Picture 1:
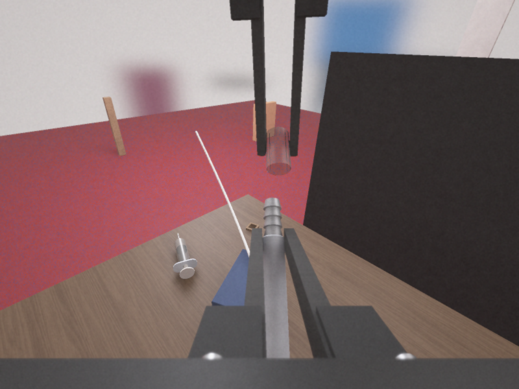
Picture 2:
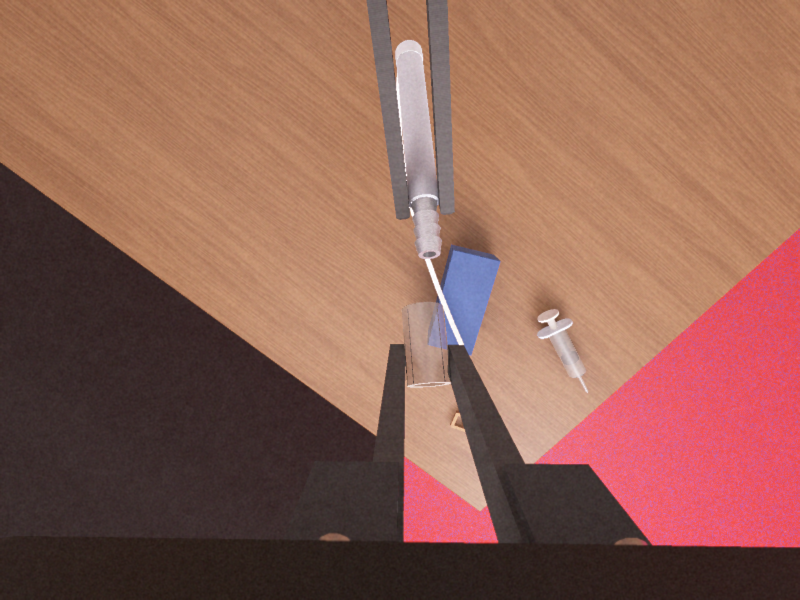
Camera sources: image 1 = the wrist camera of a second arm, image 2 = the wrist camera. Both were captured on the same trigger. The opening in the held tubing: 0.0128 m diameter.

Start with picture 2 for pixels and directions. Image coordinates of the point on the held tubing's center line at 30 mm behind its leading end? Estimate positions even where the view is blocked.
[429, 379]
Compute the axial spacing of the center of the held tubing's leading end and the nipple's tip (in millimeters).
24.7 mm
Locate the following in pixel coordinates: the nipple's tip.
[429, 254]
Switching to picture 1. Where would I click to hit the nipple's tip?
[272, 200]
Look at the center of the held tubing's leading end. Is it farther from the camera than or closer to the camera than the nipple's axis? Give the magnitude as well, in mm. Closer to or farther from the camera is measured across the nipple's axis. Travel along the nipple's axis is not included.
Closer, 0.1 mm
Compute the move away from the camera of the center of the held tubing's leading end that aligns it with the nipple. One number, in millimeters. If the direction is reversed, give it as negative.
0.1
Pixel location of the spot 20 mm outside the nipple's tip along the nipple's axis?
[271, 175]
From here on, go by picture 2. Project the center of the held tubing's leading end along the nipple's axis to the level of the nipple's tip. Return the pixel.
[417, 255]
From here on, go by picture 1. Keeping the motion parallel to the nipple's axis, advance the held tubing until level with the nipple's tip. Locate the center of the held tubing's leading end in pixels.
[279, 200]
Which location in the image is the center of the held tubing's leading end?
[278, 169]
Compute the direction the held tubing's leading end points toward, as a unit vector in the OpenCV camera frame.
[0.00, 0.90, -0.43]
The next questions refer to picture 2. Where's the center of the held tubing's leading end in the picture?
[422, 308]
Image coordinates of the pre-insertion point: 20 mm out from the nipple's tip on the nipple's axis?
[433, 296]
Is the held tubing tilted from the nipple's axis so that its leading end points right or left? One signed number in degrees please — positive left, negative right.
0.0
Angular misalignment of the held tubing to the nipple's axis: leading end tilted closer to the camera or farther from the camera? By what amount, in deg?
0.0 deg
